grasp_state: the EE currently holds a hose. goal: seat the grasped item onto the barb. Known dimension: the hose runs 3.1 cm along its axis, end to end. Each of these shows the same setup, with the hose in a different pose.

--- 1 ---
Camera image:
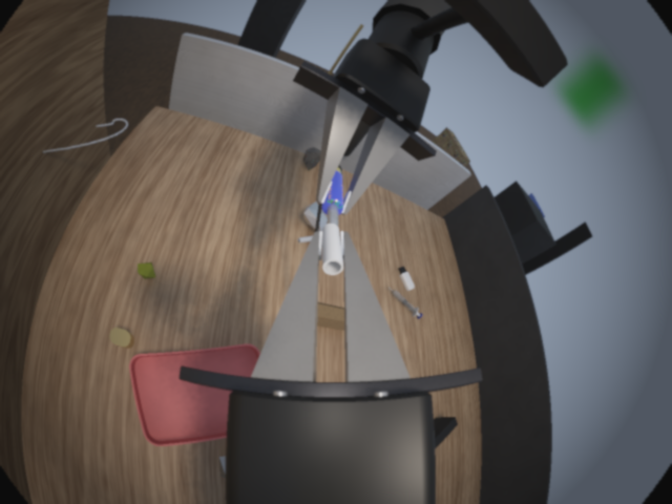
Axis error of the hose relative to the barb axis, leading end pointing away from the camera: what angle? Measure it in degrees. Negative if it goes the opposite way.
+11

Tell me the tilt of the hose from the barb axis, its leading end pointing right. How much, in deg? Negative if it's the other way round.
-3

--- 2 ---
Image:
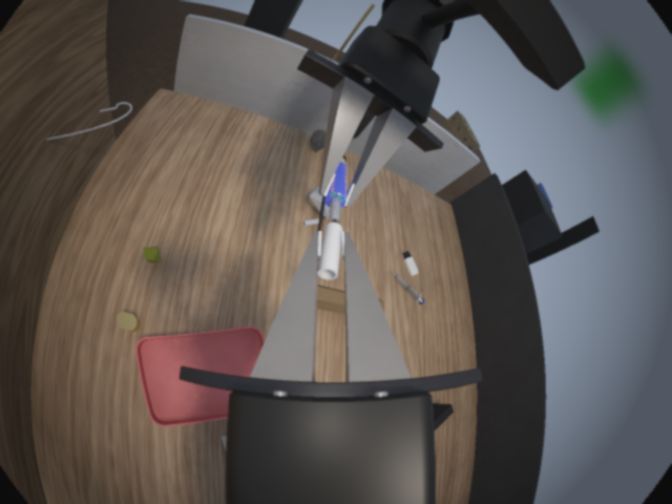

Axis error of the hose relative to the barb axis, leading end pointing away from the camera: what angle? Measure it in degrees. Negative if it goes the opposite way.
+4

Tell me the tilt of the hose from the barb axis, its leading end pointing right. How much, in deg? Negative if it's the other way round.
+3

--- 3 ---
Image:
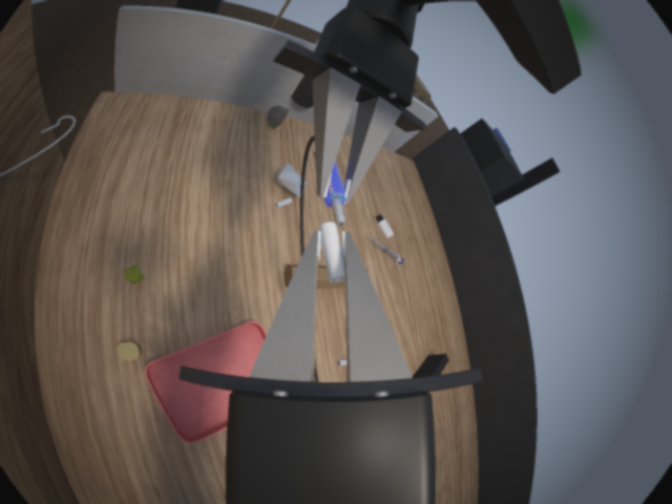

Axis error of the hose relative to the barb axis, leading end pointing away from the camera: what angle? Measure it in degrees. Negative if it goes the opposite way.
-3

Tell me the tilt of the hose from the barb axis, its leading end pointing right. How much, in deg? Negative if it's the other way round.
0

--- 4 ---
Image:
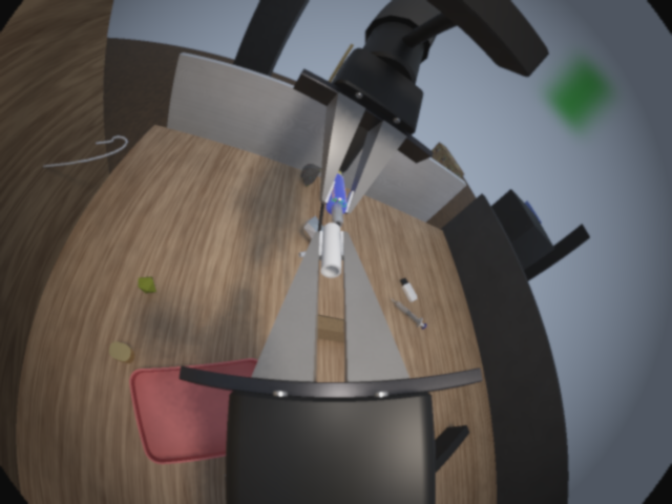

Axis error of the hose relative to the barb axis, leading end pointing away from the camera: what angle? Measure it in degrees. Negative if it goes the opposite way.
0

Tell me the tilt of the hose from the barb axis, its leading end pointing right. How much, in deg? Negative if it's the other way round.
+2

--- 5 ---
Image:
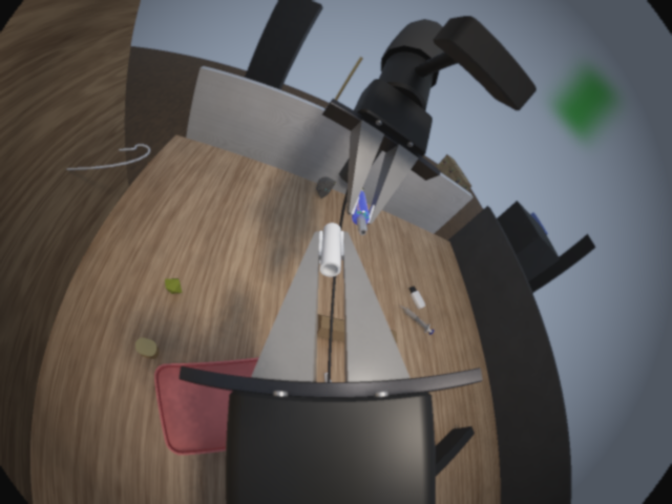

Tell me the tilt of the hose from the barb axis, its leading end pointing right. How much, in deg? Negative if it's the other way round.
+1

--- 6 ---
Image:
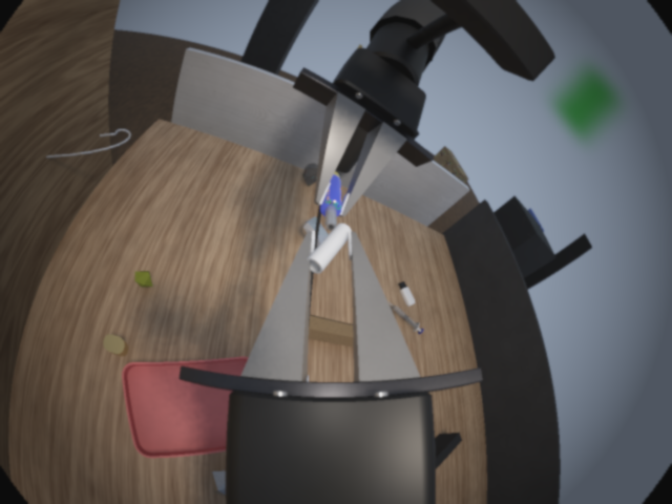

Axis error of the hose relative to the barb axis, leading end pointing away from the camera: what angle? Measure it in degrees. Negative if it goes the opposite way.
+1

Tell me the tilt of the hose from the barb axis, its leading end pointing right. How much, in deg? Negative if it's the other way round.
+29
